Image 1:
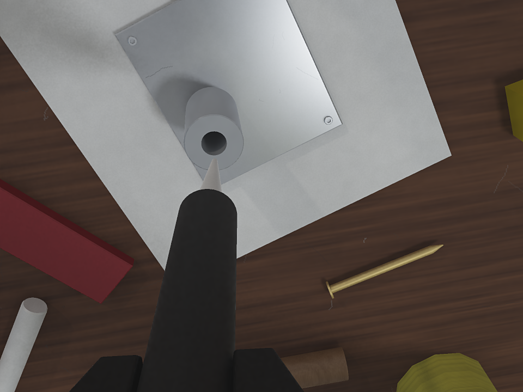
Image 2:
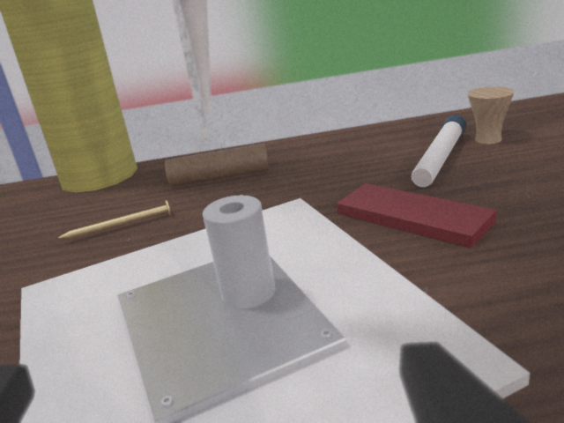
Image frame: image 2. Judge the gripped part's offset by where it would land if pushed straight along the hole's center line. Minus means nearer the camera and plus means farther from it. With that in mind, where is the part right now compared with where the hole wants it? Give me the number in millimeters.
-9.1 mm
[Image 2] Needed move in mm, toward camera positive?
-9.1 mm
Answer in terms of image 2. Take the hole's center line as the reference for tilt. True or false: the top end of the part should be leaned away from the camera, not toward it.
True
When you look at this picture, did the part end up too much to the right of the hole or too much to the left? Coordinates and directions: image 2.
left
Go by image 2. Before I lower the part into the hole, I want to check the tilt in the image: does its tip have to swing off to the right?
Yes
